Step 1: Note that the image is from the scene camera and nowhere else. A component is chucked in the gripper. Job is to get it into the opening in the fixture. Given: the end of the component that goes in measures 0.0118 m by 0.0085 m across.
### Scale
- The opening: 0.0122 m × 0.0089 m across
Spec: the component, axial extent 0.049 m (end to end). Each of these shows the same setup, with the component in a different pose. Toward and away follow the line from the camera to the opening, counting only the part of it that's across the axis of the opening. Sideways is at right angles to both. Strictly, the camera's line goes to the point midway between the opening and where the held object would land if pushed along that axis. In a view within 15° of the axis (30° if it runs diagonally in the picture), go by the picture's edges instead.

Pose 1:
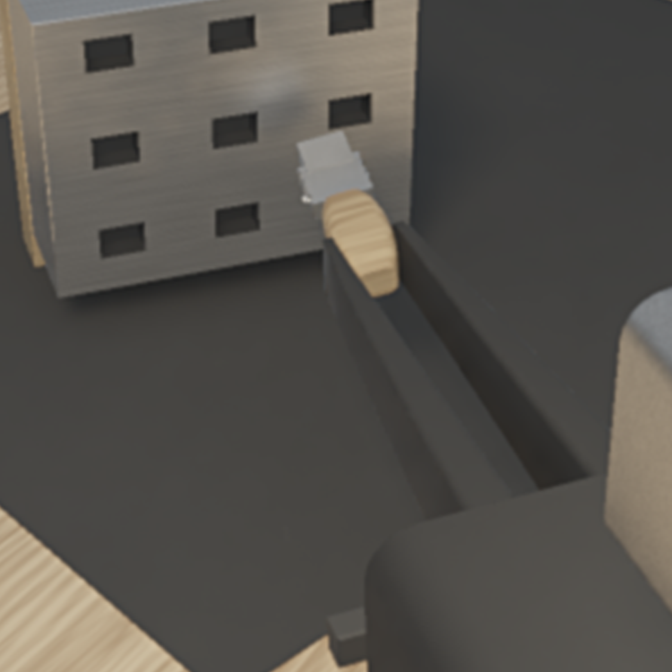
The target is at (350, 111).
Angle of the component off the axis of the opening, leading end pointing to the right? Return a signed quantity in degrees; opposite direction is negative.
9
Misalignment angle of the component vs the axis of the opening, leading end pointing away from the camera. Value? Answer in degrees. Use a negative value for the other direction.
-8
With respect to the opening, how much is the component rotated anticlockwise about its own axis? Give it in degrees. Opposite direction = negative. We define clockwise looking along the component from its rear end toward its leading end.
11
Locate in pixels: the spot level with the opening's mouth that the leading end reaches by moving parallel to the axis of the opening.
(305, 127)

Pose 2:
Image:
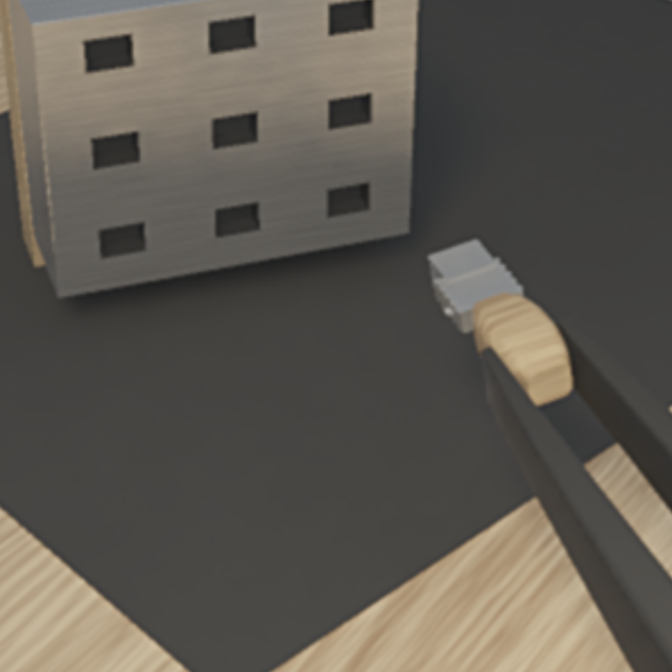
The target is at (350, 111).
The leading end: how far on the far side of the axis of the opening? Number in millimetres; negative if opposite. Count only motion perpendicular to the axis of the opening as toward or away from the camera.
4
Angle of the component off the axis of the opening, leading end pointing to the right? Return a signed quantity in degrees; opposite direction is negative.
0
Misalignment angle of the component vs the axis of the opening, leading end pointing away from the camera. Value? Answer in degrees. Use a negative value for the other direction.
0
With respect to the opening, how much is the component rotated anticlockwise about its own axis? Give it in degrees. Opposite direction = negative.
10
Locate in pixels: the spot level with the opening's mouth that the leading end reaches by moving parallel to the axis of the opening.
(350, 129)

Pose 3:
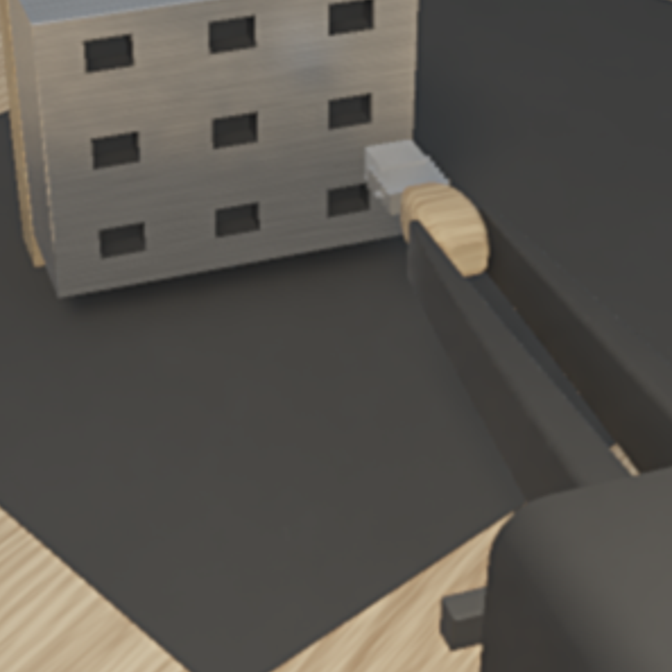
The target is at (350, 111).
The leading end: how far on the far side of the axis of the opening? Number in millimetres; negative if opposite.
0
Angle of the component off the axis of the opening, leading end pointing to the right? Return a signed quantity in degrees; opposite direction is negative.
0
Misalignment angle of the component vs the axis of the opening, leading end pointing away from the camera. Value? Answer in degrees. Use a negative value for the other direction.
0
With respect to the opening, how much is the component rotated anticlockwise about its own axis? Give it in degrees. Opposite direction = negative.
0
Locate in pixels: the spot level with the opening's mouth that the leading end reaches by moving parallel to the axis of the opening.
(350, 111)

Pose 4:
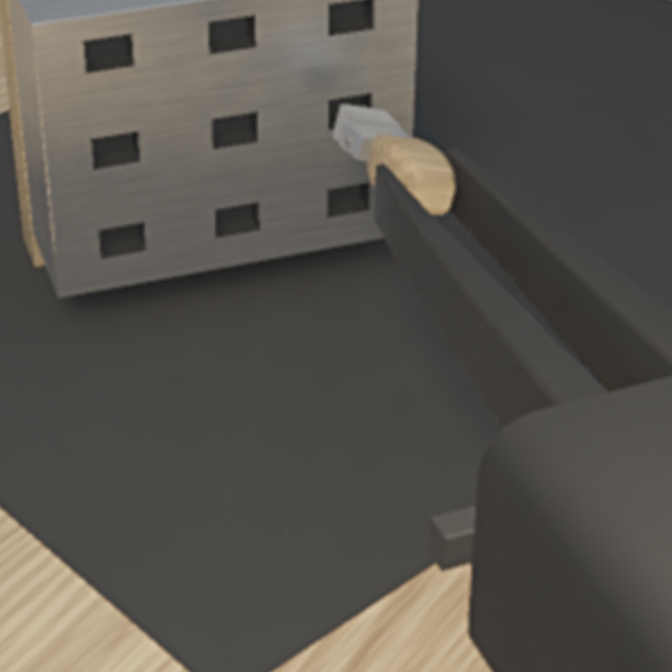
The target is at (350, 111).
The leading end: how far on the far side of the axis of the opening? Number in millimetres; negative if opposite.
-5
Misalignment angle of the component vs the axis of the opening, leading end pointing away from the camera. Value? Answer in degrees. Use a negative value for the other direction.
6
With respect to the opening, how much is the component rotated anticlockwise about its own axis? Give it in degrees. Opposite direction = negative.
-17
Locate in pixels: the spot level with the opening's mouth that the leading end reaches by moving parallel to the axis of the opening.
(339, 99)

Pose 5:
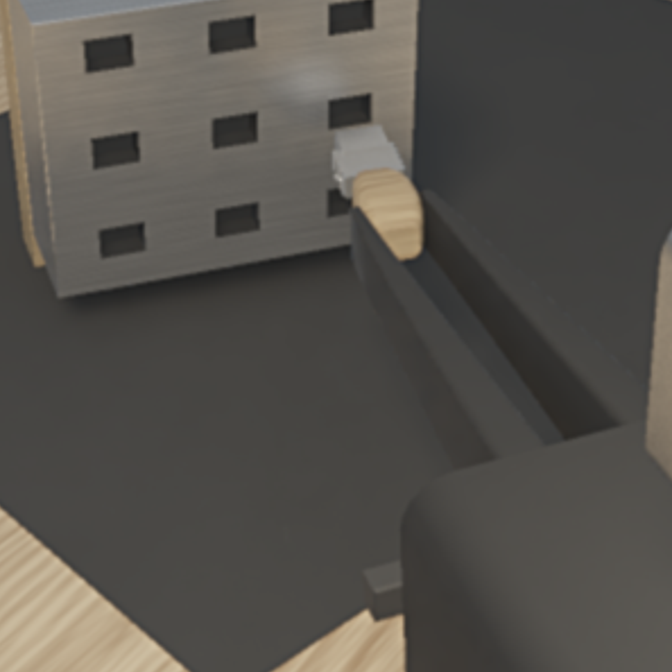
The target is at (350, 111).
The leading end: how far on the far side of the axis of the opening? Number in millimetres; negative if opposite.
2
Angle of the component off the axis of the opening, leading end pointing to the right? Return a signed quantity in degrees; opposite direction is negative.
8
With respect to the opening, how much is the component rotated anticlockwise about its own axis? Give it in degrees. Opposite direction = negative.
3
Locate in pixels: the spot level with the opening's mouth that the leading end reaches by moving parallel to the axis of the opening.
(344, 124)

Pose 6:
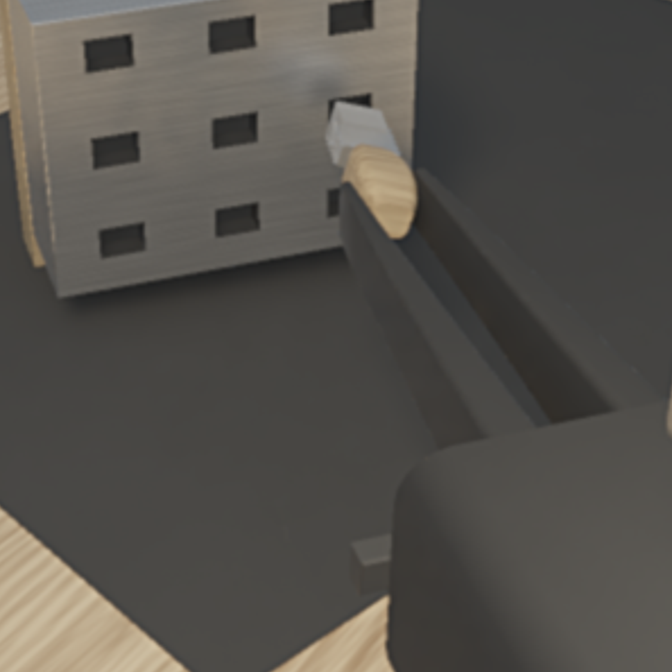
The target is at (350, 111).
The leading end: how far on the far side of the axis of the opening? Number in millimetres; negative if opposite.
-4
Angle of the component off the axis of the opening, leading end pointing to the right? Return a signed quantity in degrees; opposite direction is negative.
9
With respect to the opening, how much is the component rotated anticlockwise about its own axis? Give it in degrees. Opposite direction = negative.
-17
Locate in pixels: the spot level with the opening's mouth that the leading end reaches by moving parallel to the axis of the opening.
(340, 103)

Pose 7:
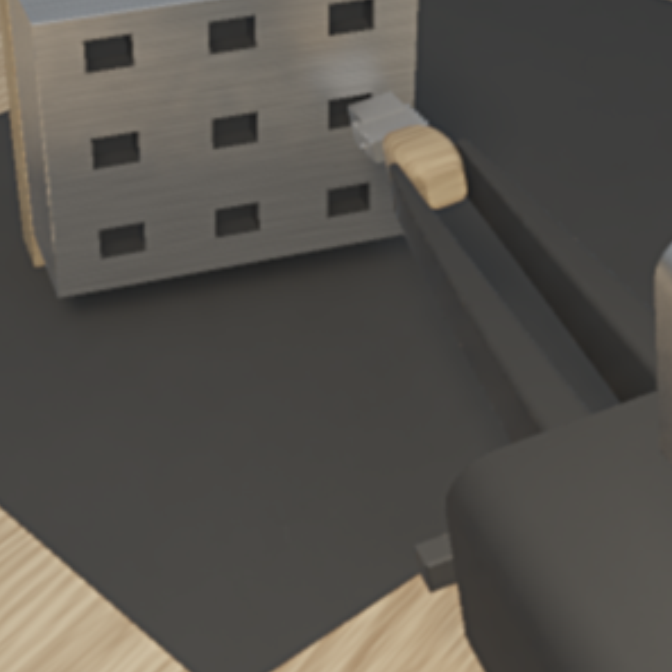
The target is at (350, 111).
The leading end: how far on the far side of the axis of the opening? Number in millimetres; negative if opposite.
3
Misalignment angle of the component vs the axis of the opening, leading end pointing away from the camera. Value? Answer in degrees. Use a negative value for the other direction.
4
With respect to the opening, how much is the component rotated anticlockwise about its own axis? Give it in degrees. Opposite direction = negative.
10
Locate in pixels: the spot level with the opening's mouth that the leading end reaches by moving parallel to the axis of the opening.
(368, 109)

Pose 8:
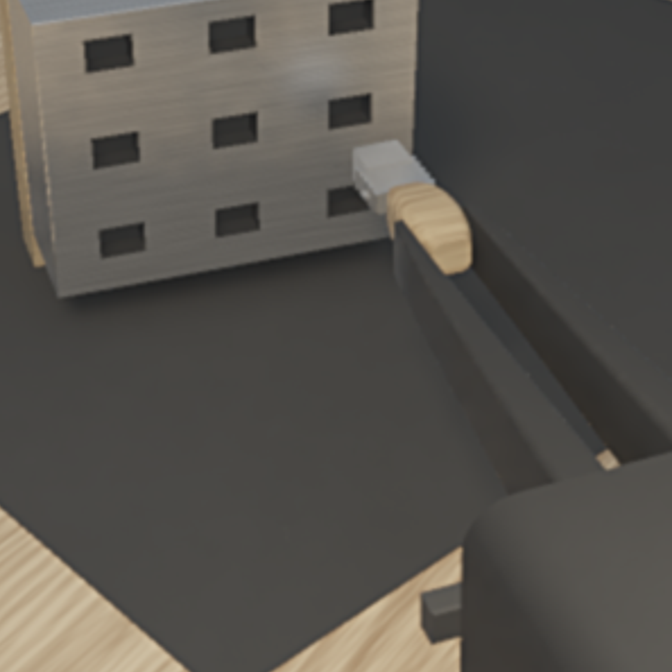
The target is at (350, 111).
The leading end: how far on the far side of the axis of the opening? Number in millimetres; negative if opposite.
4
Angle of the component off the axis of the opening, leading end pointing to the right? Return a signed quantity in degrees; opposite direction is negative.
0
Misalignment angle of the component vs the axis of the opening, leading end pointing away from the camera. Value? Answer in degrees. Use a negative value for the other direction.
0
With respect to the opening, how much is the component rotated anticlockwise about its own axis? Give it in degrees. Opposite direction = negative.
1
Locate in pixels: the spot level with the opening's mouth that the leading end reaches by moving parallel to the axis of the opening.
(349, 126)
